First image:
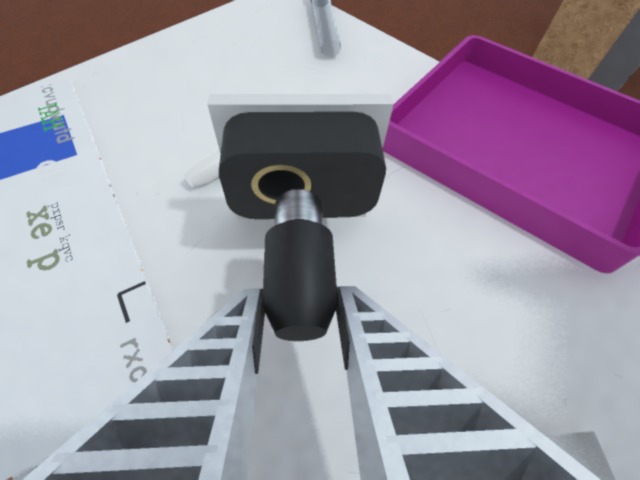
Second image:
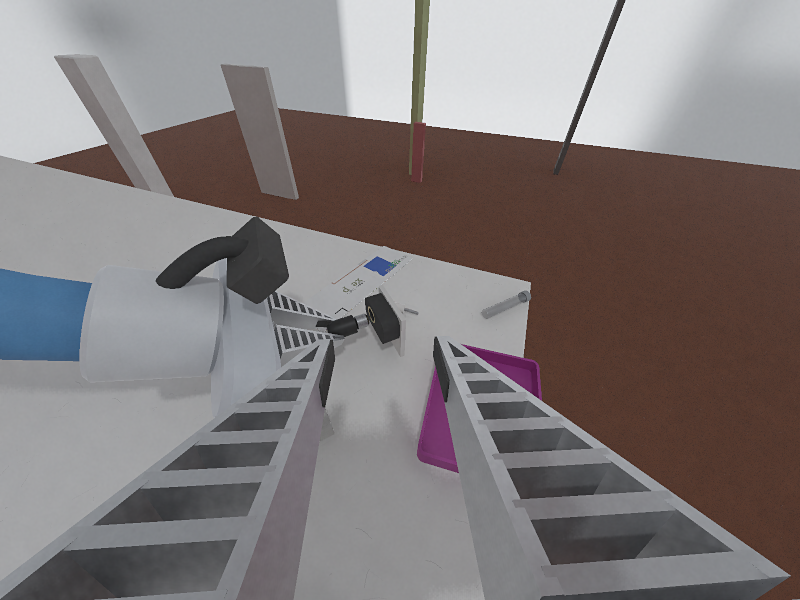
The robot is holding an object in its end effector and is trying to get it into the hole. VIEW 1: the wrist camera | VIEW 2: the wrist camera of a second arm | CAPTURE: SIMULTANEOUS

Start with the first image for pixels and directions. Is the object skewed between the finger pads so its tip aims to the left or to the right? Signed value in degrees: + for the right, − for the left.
0

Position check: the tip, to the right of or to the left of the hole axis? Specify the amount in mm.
Right, 5 mm

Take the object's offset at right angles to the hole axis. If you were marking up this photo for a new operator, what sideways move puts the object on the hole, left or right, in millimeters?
Left, 5 mm
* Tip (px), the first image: [298, 199]
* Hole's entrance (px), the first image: [281, 186]
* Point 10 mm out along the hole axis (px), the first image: [281, 212]
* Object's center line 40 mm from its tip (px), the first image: [301, 332]
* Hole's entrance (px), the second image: [371, 314]
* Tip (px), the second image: [367, 319]
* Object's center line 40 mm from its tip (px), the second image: [328, 332]
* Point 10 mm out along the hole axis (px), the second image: [362, 317]
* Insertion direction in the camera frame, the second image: [0.90, -0.29, 0.33]
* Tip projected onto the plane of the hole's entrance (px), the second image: [373, 317]
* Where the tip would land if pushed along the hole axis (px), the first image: [297, 183]

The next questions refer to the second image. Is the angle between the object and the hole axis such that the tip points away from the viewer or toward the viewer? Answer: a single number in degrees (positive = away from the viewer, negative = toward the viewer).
0
